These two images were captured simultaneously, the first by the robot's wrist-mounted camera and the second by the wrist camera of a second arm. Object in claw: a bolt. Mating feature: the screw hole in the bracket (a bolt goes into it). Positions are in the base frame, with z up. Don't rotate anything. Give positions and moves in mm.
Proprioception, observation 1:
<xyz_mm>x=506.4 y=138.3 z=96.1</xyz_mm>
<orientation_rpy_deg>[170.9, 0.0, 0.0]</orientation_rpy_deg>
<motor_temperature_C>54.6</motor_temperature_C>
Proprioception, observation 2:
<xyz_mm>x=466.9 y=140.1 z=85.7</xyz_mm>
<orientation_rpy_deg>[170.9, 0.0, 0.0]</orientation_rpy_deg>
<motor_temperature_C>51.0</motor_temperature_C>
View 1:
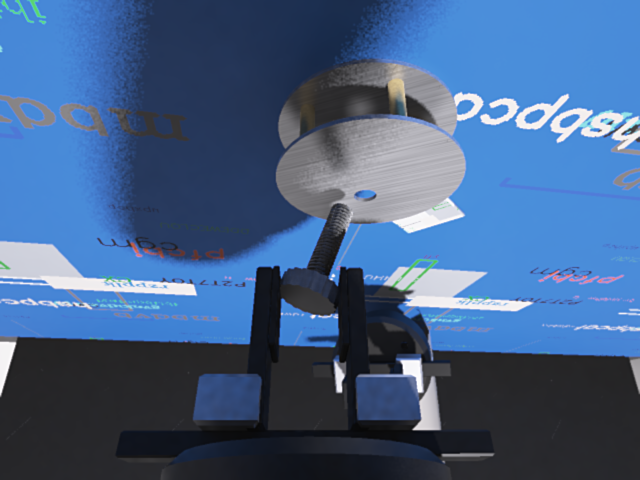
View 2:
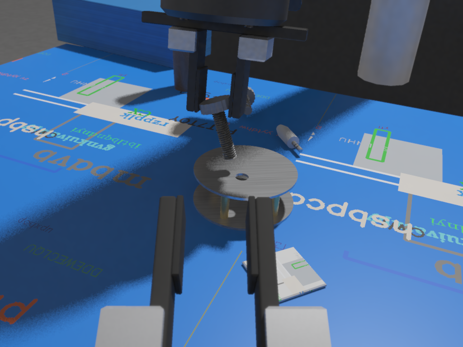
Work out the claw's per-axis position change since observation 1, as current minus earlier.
x=-39.5 y=1.8 z=-10.4
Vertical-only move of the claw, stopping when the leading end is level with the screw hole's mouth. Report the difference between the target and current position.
x=0.0 y=0.0 z=-8.7
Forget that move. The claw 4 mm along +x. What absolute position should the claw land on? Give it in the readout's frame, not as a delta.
x=470.9 y=140.1 z=85.7
